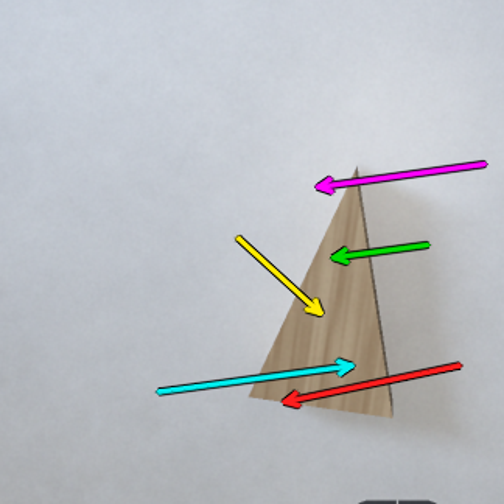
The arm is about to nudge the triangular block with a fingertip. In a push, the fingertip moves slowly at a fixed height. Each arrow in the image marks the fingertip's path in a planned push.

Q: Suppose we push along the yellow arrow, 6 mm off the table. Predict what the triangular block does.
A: It slides along with almost no turn.
